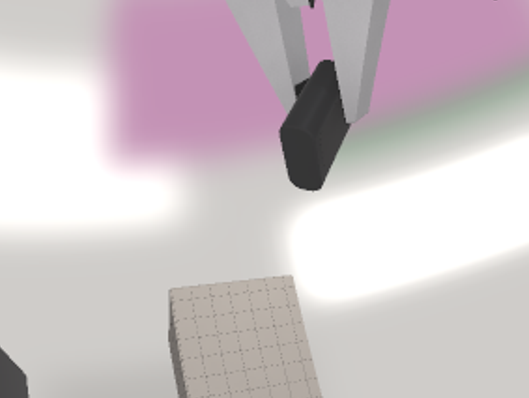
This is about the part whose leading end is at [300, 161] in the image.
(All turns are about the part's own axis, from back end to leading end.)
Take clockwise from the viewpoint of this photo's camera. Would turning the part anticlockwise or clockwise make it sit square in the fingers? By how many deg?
17° anticlockwise
